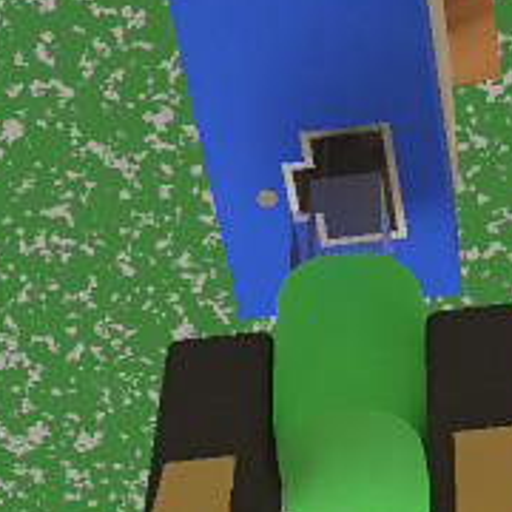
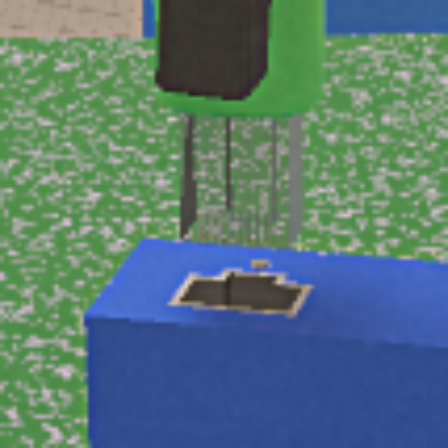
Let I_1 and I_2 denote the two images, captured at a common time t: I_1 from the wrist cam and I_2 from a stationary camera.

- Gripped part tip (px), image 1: [354, 224]
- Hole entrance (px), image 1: [354, 185]
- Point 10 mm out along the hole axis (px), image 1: [354, 247]
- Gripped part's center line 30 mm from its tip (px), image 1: [355, 437]
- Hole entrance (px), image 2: [241, 295]
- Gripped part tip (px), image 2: [242, 236]
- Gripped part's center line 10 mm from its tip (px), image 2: [241, 145]
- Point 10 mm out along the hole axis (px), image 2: [240, 206]
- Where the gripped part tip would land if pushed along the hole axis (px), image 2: [242, 295]
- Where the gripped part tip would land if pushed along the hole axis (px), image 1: [353, 184]
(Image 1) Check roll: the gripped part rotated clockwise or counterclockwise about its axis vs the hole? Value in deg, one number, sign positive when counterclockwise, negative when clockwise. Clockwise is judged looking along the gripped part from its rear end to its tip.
0
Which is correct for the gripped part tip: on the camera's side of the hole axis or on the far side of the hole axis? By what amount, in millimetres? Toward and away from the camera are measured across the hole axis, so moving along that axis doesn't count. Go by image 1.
Camera's side, 0.1 mm
